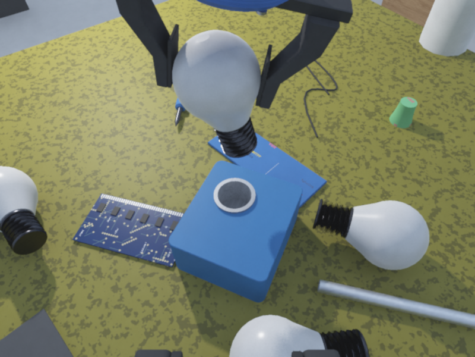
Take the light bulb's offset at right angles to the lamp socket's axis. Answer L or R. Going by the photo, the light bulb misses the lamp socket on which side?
R

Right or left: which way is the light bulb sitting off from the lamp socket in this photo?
right

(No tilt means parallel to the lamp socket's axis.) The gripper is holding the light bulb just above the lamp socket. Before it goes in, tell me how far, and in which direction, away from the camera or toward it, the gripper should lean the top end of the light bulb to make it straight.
3 degrees, toward the camera

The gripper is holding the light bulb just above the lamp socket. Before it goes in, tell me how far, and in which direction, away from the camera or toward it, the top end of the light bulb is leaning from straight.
3 degrees, away from the camera

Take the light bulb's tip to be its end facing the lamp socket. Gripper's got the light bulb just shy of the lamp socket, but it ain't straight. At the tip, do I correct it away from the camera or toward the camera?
Away

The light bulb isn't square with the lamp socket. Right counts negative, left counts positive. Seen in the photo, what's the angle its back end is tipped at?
14°

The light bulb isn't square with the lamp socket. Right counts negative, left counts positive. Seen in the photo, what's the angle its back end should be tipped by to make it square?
-14°

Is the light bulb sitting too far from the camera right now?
Yes

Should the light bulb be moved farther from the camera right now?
No
